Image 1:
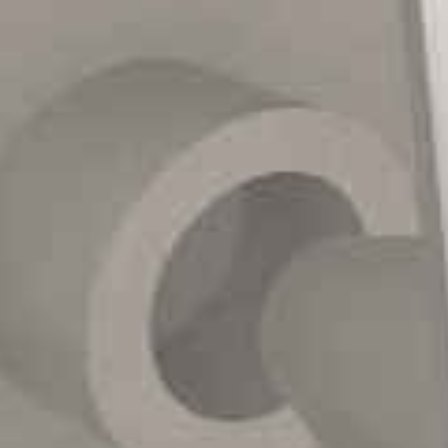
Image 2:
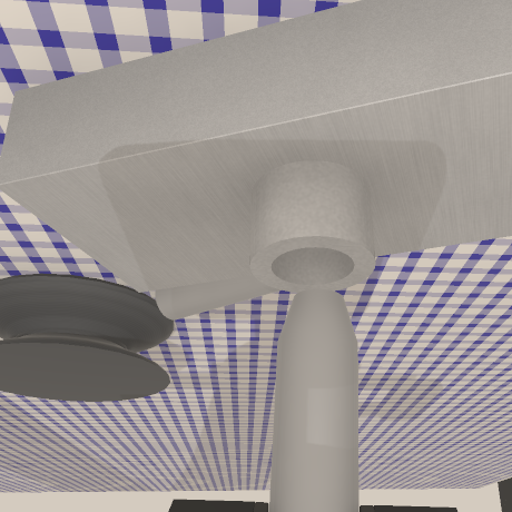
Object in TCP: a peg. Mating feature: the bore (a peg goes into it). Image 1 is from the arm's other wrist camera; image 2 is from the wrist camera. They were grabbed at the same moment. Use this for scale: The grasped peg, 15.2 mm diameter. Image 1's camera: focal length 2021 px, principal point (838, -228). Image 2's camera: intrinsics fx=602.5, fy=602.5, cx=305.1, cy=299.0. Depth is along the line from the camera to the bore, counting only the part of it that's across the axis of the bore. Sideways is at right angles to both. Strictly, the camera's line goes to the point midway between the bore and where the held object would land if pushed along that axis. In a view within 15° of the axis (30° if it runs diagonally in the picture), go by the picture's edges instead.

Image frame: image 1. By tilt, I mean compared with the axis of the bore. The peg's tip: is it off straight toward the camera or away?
Toward, by 2°.

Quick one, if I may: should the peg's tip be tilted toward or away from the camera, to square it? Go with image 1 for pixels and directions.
Away

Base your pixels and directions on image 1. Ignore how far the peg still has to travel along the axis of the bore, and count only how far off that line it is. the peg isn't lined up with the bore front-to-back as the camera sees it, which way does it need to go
back, away from the camera

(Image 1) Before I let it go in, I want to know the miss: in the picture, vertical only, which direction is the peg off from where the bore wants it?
Up

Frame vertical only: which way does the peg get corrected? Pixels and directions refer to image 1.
Toward the bottom

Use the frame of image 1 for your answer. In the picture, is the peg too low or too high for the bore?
It's too high in the picture.
